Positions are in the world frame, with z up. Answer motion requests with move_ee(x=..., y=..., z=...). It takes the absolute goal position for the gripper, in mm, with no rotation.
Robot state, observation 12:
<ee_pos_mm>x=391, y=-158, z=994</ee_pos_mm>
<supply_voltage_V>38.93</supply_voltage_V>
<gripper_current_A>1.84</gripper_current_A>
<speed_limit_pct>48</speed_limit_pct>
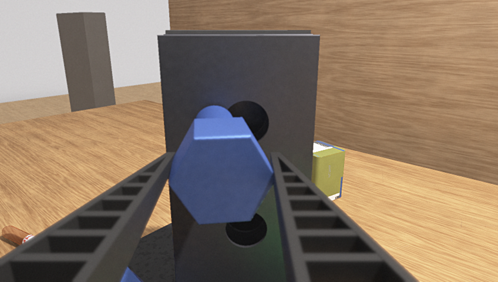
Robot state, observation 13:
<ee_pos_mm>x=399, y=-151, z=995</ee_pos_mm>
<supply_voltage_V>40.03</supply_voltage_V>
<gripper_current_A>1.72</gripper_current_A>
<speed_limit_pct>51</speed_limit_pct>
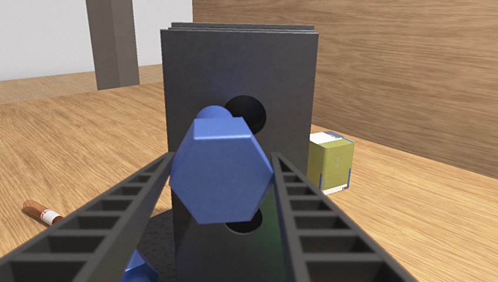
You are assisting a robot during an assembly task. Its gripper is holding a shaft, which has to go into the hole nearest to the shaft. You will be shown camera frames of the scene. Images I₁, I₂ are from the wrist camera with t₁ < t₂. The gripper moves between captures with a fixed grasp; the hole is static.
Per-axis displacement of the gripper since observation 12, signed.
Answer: x=8, y=7, z=1

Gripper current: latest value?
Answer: 1.72 A
